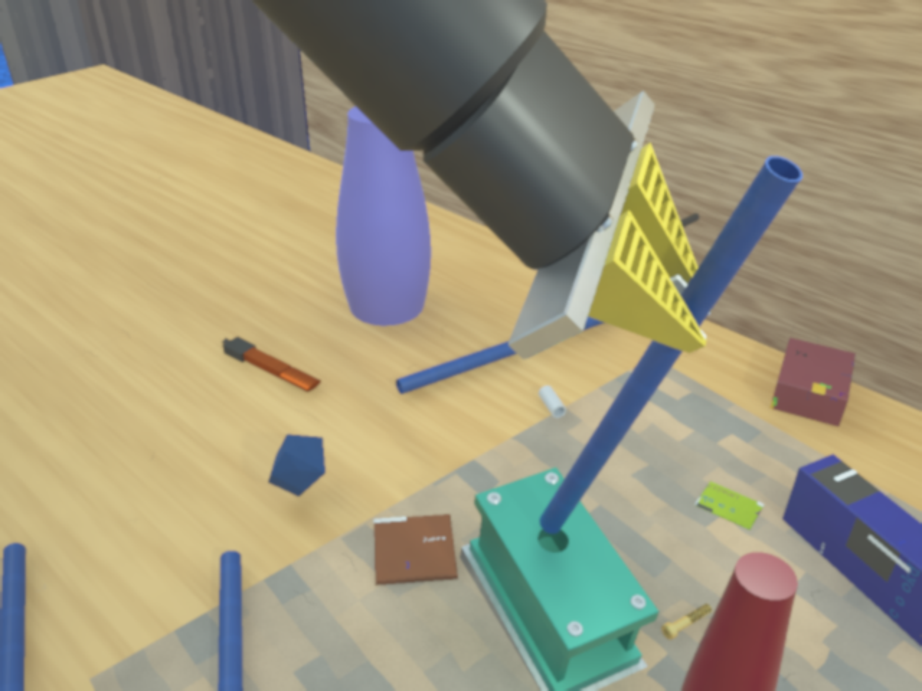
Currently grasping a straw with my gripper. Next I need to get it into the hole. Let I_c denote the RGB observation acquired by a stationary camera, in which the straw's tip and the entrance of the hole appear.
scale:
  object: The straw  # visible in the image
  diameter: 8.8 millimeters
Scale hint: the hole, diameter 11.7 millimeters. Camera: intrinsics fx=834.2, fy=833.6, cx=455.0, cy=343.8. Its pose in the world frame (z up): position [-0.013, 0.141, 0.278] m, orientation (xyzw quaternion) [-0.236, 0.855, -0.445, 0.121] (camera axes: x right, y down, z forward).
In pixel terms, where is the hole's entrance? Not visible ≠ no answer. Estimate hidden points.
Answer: (553, 539)
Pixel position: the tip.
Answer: (550, 522)
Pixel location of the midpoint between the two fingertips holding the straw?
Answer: (700, 329)
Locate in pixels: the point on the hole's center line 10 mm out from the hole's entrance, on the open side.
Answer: (556, 523)
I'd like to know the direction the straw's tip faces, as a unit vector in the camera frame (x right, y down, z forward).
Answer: [-0.23, 0.63, 0.74]
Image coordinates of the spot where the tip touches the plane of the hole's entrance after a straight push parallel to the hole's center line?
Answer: (549, 529)
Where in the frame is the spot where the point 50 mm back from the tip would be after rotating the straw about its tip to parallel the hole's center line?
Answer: (569, 430)
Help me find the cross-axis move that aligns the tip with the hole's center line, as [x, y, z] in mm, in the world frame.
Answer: [-3.3, 3.3, -0.5]
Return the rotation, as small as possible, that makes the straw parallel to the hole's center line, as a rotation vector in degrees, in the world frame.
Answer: [2, 13, -1]
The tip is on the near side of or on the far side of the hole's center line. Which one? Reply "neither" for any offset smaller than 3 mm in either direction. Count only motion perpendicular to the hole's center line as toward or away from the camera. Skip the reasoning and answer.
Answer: far side
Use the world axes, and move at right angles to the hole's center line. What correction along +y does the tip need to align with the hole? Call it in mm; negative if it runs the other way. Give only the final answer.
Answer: 3
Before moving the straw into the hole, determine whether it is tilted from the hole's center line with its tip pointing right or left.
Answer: left
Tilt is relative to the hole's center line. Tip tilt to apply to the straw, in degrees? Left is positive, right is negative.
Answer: -12°
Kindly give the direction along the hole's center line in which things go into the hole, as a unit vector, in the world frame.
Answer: [0.10, -0.06, -0.99]
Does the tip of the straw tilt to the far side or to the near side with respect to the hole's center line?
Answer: far side
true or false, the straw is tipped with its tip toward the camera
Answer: false
